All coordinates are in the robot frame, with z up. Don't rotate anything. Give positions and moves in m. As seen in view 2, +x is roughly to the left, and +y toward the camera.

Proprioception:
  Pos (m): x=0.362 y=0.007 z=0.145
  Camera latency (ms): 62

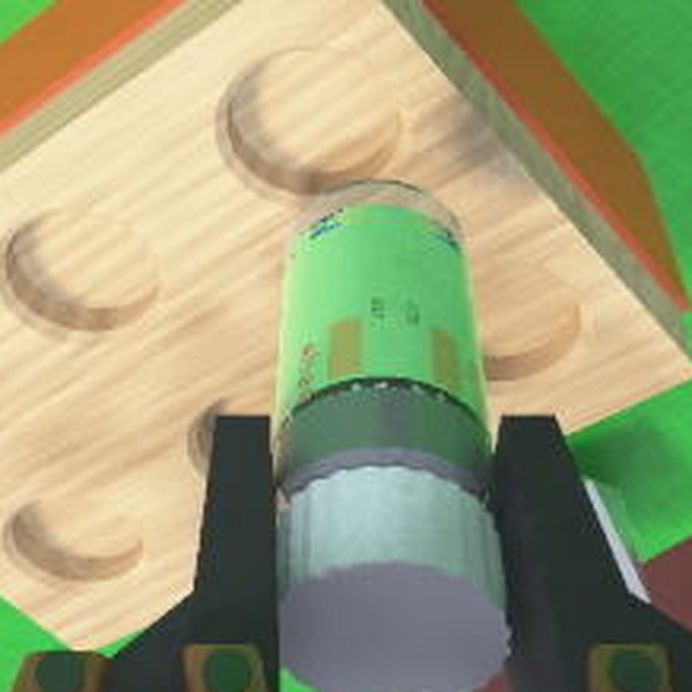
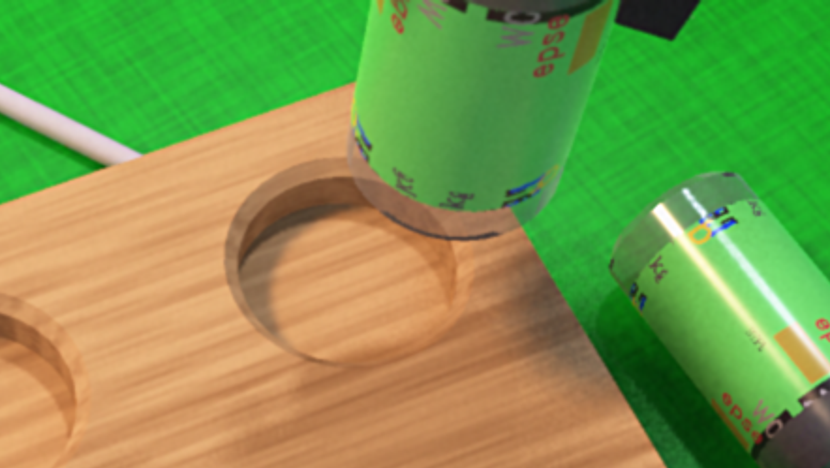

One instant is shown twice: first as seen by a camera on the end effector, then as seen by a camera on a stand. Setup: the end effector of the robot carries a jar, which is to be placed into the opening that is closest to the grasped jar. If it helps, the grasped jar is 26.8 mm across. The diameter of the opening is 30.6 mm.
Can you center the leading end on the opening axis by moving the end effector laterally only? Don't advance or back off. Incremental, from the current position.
x=0.010 y=-0.003 z=0.000
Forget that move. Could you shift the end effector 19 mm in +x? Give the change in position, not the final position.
x=0.019 y=0.000 z=0.000
